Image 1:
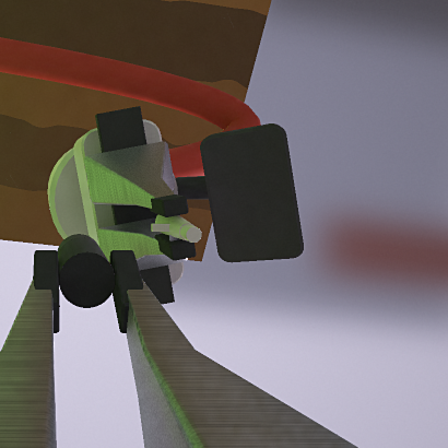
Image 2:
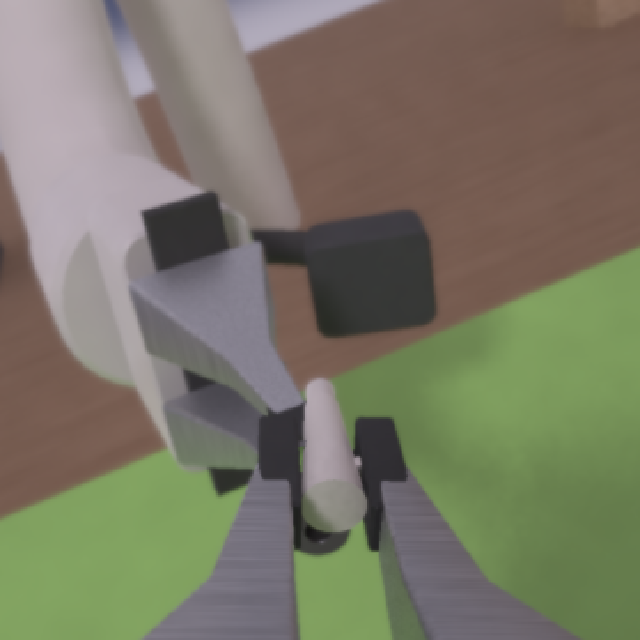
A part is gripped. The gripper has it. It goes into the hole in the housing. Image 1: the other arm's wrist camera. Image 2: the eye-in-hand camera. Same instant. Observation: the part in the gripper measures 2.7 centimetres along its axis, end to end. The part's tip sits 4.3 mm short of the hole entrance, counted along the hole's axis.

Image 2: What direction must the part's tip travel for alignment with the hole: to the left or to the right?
Left
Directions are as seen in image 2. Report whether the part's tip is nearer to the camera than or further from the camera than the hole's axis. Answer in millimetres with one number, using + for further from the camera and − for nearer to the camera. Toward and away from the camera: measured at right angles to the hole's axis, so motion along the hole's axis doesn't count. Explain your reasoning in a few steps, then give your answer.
Leading end at x=319, y=390, hole at x=317, y=532
Gap along the axis ≈ 4.3 mm
Pushed straight in, it lands at x=318, y=376
Its miss has a component of 154.8 px nearer to the camera
Scale that way ≈ 4.96 px/mm
Offset = 154.8 / 4.96 = 31.2 mm
Answer: -31.2
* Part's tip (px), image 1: x=193, y=234
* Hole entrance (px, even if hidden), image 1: x=78, y=255
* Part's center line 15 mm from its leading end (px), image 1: x=178, y=227
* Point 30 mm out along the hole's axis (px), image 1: x=72, y=237
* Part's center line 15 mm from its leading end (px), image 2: x=326, y=447
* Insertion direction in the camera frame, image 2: [0.03, -0.42, 0.91]
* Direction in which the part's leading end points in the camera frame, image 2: [0.03, -0.42, 0.91]
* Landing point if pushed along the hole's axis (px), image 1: x=199, y=237
